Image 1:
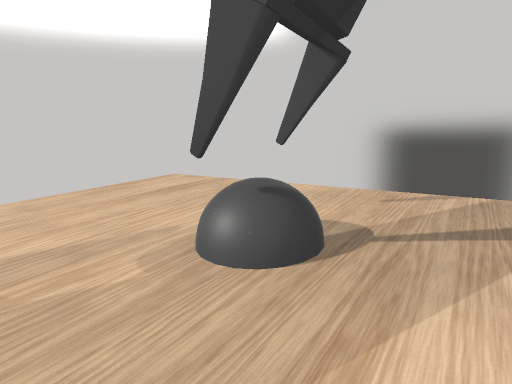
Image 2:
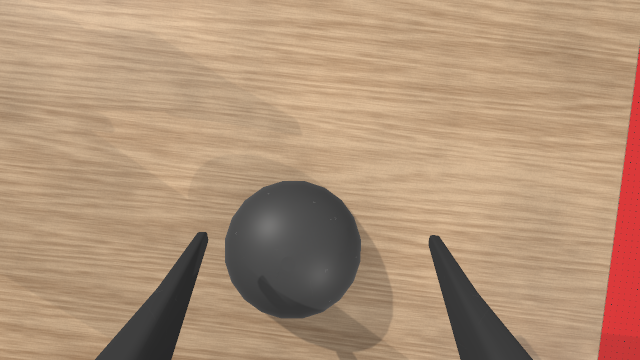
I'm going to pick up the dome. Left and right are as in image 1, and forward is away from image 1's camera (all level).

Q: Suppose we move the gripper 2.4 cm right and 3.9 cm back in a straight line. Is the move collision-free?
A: Yes
